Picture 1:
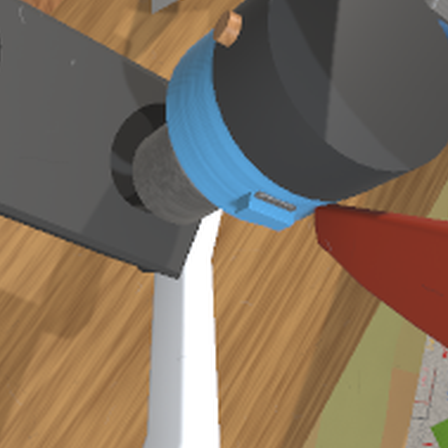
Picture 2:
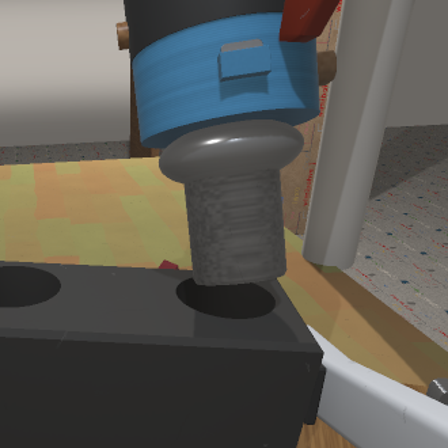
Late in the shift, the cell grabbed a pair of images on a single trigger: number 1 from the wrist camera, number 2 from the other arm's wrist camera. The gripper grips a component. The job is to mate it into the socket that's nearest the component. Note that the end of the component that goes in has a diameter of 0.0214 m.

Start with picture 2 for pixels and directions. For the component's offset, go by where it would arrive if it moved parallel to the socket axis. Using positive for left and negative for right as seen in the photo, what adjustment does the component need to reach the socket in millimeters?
+2.6 mm

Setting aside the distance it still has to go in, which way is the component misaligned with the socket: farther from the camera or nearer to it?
Nearer

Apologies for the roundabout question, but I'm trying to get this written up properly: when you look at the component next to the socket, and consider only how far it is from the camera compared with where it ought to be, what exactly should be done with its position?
Move it farther from the camera

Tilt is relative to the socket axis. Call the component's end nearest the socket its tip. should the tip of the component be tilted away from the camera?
yes

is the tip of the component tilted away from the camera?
no

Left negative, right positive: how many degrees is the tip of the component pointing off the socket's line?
15°
